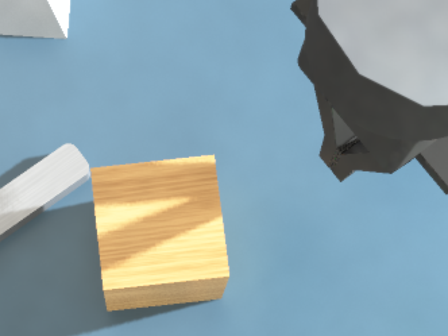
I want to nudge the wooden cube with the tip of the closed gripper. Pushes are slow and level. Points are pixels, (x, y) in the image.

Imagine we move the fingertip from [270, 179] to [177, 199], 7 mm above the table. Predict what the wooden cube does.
It slides, and turns counterclockwise by about 25° (seen from above).
